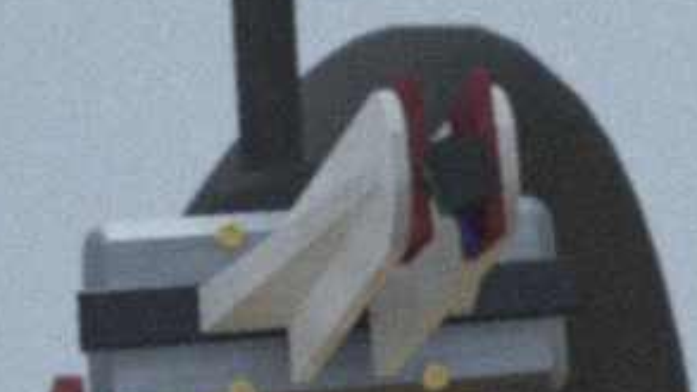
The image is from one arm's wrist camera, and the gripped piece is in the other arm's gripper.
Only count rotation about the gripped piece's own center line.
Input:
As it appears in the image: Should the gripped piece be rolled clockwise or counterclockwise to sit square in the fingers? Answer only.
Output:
Clockwise
